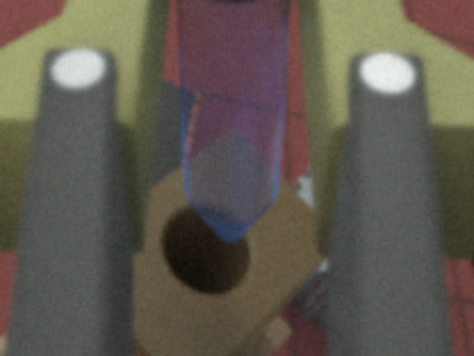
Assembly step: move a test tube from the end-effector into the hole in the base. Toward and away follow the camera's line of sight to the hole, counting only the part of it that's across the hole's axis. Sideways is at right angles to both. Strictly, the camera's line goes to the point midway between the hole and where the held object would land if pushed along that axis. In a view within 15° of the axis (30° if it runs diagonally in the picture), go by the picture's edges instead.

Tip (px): (230, 232)
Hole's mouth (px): (208, 247)
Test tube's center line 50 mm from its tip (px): (233, 21)
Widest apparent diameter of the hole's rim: 95 px
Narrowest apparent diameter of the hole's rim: 81 px
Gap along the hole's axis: 0.84 cm
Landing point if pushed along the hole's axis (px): (215, 254)

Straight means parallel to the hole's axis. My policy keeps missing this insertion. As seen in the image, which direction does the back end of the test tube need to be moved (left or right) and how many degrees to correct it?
Right, 18.5 degrees

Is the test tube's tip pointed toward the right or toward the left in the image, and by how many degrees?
Toward the right, 18.5°

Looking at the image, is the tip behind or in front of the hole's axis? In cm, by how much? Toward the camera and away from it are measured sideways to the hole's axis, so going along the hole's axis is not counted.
In front, 0.03 cm

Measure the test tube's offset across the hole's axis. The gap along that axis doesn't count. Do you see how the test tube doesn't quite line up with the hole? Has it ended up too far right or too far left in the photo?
It's ended up too far right.

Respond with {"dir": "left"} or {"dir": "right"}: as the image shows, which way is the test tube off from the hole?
{"dir": "right"}
